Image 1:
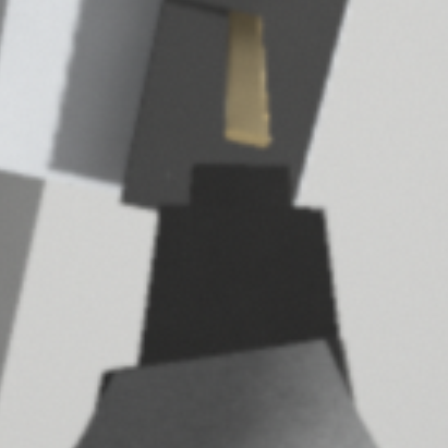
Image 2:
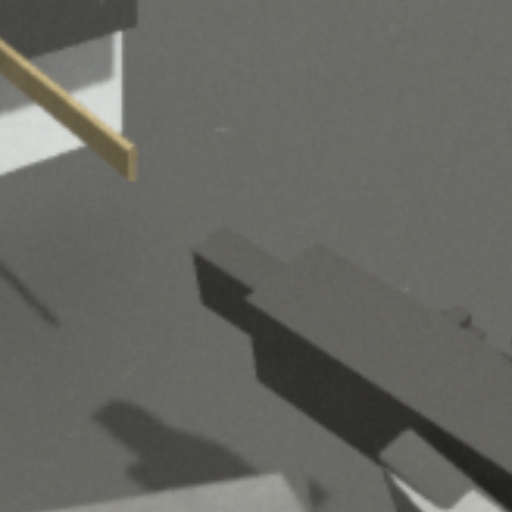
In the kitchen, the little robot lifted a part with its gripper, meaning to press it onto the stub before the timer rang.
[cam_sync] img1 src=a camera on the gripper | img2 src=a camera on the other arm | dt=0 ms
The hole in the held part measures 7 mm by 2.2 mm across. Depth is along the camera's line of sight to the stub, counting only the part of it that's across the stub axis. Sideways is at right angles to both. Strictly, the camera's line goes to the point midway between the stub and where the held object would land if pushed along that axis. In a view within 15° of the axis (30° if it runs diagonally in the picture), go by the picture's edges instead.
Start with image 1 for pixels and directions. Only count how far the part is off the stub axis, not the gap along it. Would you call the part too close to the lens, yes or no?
Yes
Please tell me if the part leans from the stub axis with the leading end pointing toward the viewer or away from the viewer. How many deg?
7° toward
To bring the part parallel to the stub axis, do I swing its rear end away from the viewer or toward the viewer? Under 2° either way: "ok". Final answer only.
toward
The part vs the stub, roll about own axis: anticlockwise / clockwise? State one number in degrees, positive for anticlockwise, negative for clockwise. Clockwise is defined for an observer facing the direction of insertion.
12
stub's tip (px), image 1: x=247, y=137
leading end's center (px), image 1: x=241, y=188
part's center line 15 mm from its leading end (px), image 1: x=241, y=261
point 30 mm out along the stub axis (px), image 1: x=249, y=232
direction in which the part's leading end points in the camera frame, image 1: [0.04, -0.39, 0.92]
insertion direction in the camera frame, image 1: [0.03, -0.27, 0.96]
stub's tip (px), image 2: x=132, y=164
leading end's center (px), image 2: x=212, y=264
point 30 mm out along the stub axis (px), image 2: x=246, y=257
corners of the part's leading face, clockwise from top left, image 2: x=190, y=249, x=223, y=223, x=233, y=279, x=200, y=304
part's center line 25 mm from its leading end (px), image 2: x=337, y=345
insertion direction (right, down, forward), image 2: [-0.58, -0.52, 0.63]
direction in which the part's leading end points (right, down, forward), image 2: [-0.67, -0.46, 0.58]
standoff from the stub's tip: 26.7 mm
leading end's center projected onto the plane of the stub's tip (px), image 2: x=112, y=180
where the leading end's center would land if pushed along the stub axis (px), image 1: x=241, y=110
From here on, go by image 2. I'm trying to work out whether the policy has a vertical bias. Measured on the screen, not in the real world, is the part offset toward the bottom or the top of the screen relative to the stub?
Bottom
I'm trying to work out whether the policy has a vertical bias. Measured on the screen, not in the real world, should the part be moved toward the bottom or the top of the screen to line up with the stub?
Top
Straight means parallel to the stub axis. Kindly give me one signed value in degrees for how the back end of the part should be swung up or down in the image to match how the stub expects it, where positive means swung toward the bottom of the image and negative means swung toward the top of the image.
+6°
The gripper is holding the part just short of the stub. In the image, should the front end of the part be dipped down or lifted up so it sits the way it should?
up
